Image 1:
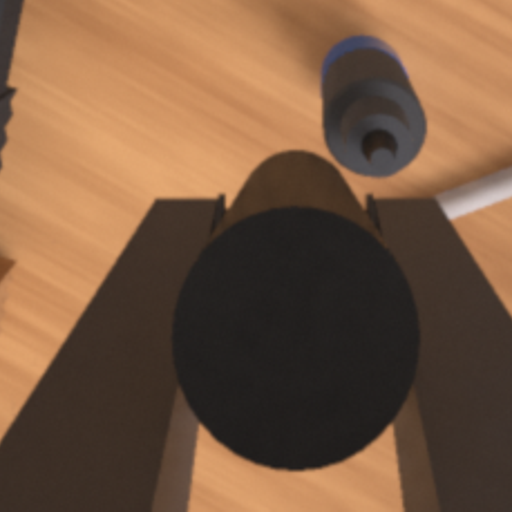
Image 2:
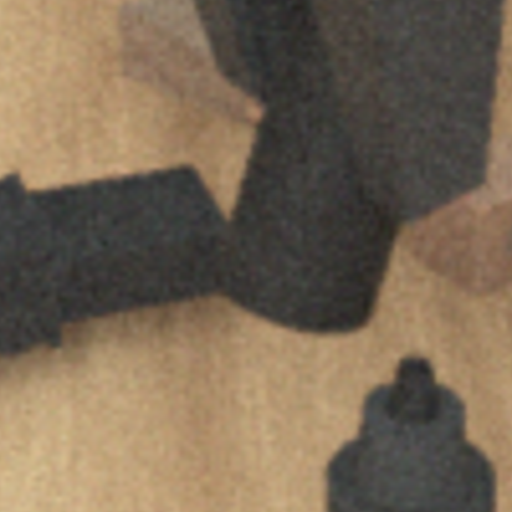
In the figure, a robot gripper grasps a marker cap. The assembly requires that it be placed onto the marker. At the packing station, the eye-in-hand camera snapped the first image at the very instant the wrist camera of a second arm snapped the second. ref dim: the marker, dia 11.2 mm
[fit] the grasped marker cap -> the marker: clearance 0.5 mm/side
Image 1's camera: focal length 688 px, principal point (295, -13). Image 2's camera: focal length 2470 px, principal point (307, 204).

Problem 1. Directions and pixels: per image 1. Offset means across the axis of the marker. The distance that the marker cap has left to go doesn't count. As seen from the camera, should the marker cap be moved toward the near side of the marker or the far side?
near
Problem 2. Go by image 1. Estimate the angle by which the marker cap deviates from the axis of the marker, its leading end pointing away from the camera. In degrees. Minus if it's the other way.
17
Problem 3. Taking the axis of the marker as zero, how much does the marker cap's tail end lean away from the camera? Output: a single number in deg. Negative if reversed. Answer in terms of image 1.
-17
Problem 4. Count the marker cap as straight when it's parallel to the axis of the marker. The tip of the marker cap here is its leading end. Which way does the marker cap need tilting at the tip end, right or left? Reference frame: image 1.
Right
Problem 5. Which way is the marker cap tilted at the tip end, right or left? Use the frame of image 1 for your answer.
Left
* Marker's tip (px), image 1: (382, 159)
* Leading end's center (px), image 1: (295, 207)
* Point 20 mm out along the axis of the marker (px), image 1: (398, 227)
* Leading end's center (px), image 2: (292, 295)
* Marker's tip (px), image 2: (415, 365)
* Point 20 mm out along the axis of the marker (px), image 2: (423, 185)
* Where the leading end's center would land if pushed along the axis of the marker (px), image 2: (292, 323)
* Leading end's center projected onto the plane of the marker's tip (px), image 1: (296, 197)
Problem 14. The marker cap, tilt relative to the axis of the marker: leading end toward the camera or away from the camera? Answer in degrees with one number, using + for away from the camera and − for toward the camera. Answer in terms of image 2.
-9
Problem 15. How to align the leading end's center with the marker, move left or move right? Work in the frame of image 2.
Right
